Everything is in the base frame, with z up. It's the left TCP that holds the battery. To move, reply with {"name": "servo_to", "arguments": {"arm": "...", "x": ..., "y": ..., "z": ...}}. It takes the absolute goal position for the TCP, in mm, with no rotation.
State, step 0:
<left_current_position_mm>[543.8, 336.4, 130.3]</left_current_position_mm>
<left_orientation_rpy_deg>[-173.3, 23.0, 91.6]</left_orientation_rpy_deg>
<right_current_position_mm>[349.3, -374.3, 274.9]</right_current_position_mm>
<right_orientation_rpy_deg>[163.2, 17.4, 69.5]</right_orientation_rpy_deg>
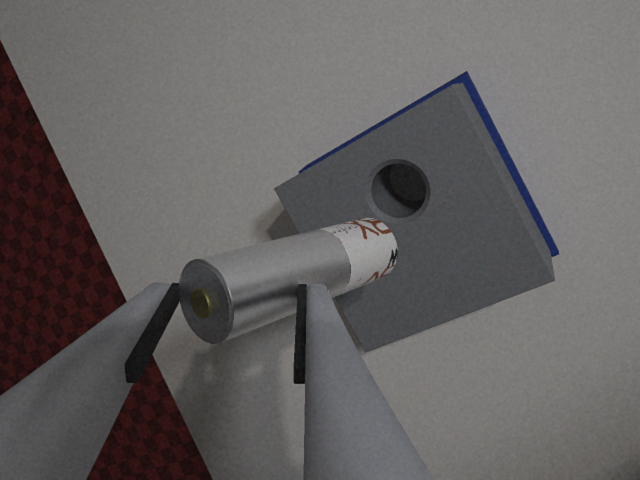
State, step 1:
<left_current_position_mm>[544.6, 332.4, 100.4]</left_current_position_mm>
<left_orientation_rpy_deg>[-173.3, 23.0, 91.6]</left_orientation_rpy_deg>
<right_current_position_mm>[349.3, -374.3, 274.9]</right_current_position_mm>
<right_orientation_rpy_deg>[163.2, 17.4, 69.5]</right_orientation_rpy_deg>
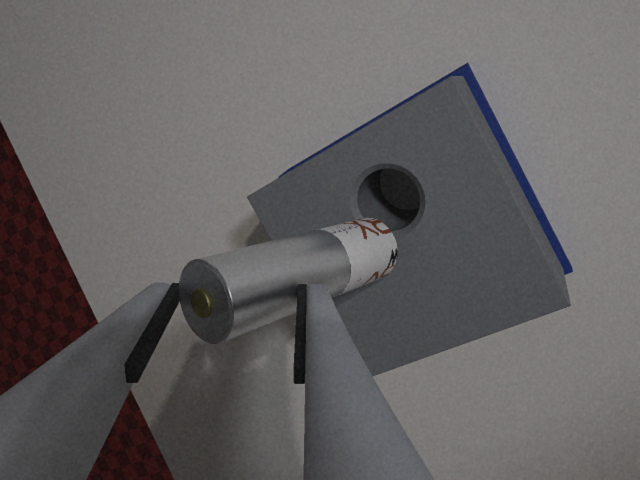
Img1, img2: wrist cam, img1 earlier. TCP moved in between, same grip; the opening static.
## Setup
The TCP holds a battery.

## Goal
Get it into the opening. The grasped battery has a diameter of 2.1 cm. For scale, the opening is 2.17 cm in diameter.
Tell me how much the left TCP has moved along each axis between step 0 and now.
[0.8, -4.0, -29.9]

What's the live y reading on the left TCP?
332.4 mm
